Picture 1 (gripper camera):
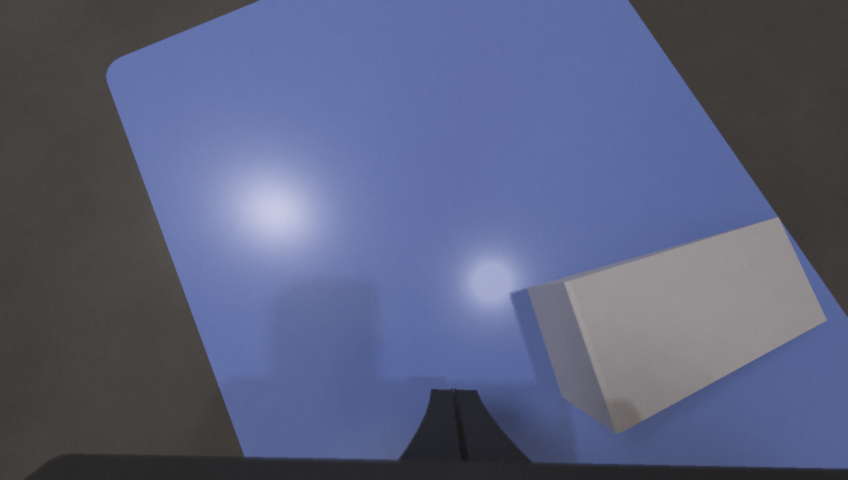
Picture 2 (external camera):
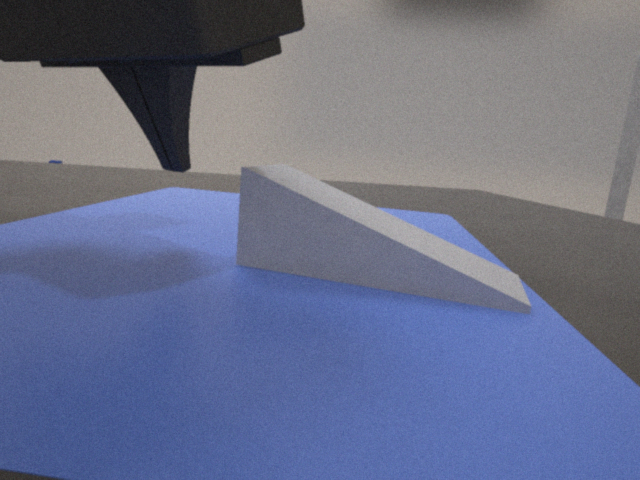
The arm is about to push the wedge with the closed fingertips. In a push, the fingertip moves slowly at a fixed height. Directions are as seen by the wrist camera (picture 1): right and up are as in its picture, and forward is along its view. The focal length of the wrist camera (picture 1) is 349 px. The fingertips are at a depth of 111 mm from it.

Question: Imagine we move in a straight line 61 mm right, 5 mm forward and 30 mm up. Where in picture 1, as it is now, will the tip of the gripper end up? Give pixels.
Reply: (633, 297)

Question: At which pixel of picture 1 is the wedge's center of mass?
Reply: (656, 315)

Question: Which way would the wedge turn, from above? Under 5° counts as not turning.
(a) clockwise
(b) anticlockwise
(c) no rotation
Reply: a
